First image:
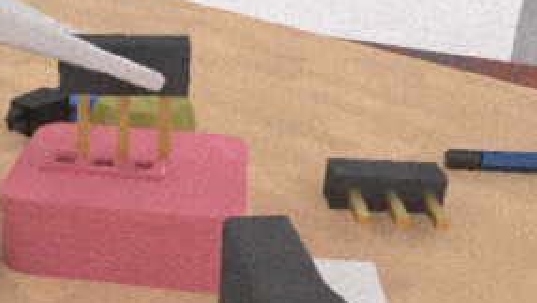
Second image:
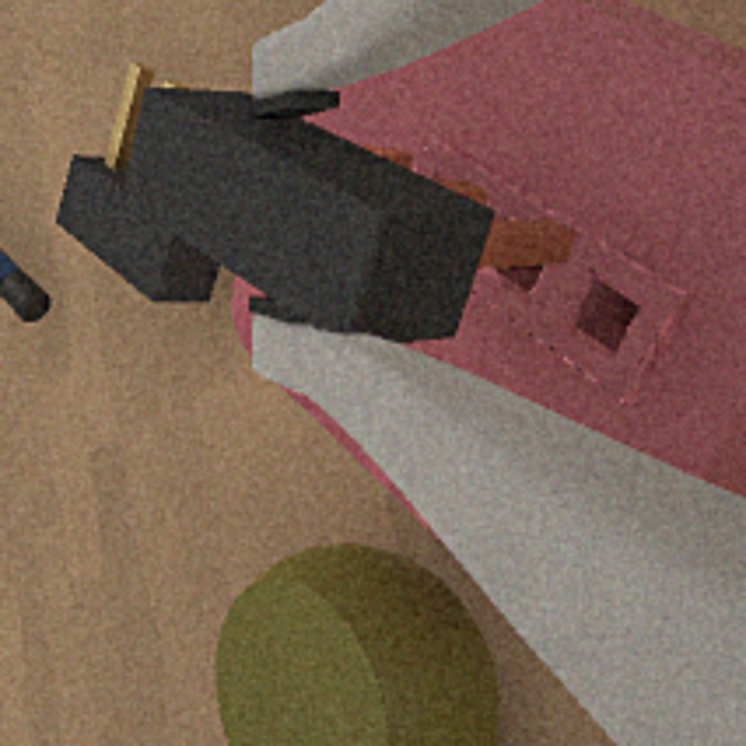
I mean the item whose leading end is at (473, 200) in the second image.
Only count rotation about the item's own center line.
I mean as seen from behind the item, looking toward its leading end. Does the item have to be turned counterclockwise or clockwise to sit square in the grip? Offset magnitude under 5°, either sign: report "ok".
counterclockwise
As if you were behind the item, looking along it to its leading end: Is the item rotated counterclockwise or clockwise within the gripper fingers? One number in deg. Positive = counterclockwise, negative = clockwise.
-22
